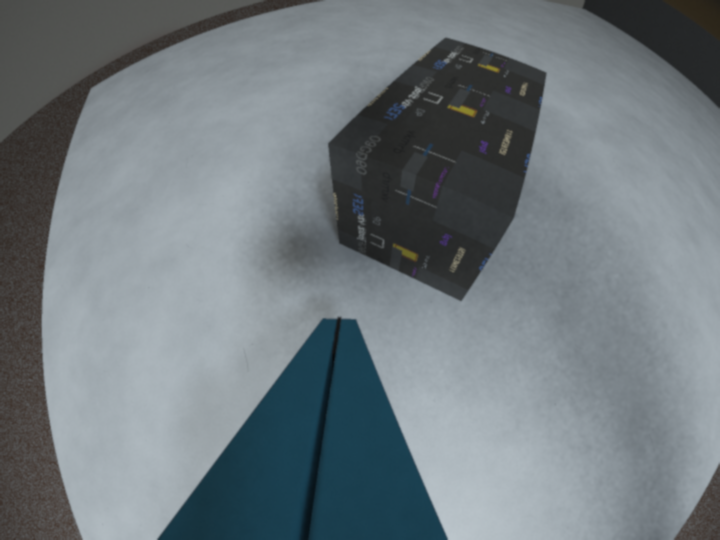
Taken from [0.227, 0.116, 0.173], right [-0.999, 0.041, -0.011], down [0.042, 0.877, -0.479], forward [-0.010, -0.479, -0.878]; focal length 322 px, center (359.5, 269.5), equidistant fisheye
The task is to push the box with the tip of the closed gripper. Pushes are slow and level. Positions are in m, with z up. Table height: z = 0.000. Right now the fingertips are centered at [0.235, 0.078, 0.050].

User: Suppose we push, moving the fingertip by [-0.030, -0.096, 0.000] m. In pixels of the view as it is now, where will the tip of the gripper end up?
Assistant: [392, 163]

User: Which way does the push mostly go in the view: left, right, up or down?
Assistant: up

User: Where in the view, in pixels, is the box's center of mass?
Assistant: [457, 143]

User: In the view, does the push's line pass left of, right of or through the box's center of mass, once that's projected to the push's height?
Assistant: Left of it

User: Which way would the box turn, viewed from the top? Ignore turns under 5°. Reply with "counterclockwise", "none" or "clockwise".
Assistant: clockwise

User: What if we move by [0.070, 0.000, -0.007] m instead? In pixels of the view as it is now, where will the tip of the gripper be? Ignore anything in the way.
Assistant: [191, 339]

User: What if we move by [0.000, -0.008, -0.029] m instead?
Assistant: [343, 336]

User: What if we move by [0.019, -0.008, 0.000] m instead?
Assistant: [293, 316]

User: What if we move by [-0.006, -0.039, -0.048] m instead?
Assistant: [355, 294]
